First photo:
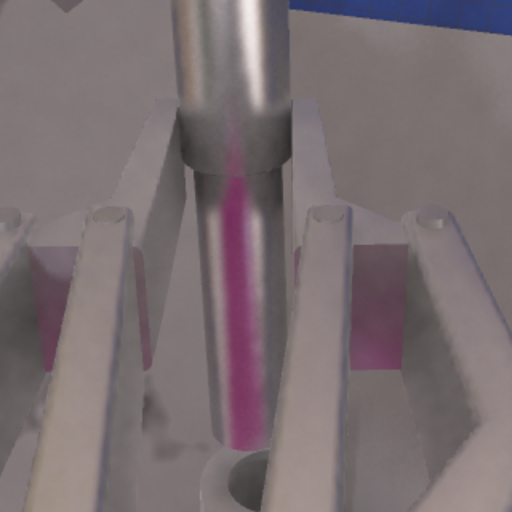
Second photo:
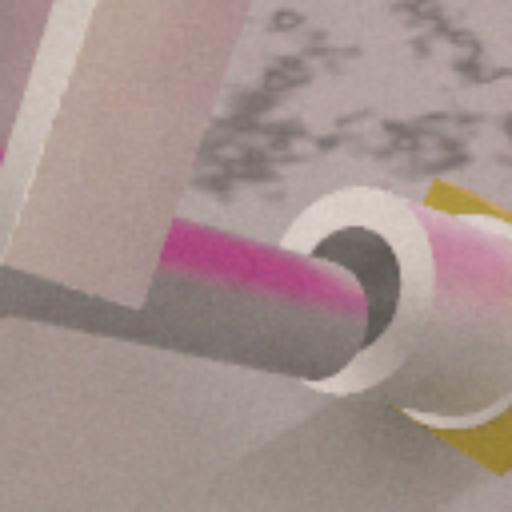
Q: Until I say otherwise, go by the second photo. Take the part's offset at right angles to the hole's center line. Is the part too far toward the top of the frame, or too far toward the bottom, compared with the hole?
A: Too far toward the bottom

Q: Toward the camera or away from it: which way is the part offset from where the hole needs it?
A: Toward
